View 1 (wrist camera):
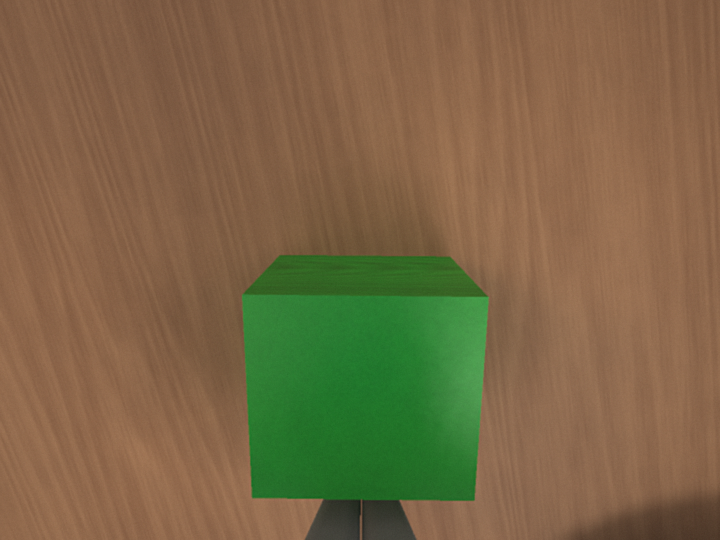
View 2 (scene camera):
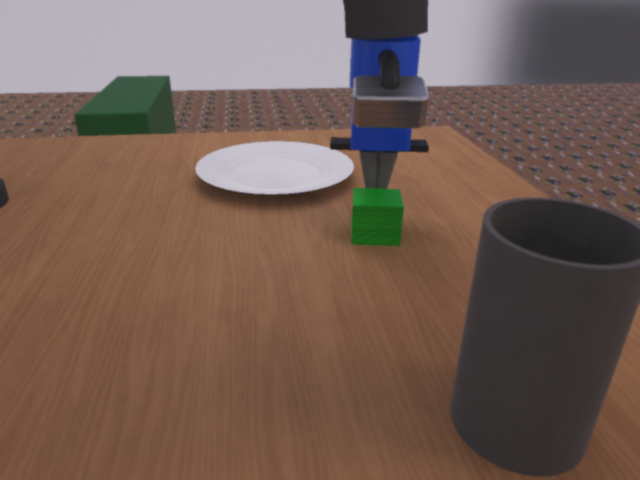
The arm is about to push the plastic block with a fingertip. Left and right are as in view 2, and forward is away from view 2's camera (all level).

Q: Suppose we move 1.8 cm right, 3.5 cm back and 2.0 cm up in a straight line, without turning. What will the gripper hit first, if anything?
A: The plastic block
